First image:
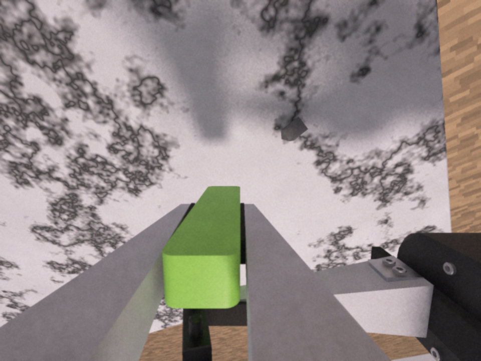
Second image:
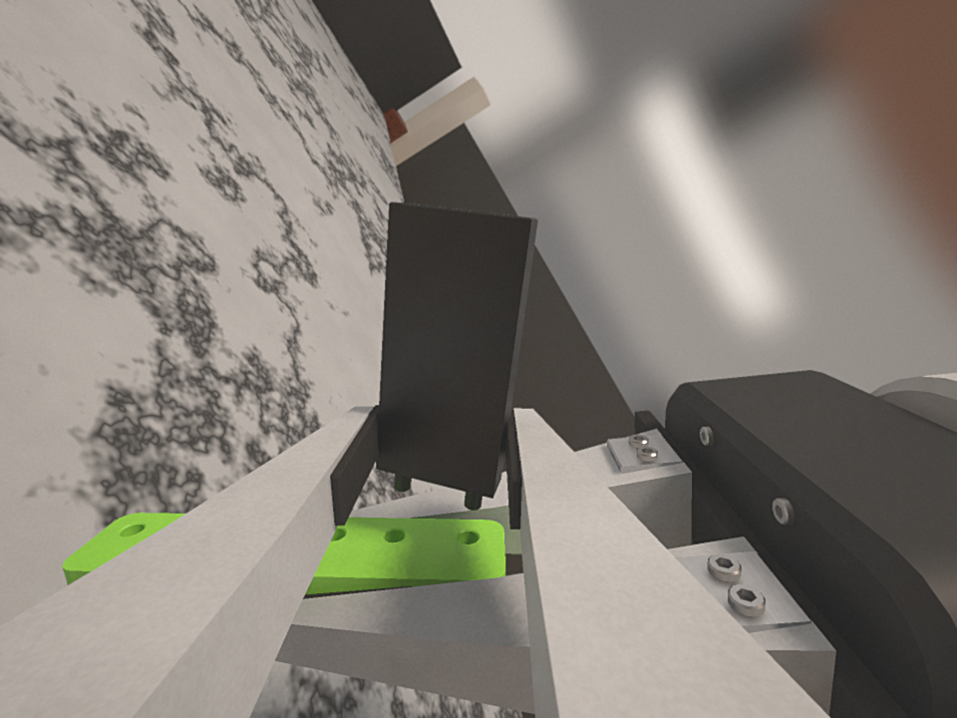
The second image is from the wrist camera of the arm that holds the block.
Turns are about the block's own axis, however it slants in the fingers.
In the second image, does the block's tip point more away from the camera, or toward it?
away
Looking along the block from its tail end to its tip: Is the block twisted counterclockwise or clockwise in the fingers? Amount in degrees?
clockwise, 13°
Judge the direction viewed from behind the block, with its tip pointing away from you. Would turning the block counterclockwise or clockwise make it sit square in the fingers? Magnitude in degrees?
counterclockwise, 13°
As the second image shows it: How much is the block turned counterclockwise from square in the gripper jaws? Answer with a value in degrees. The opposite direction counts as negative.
-13
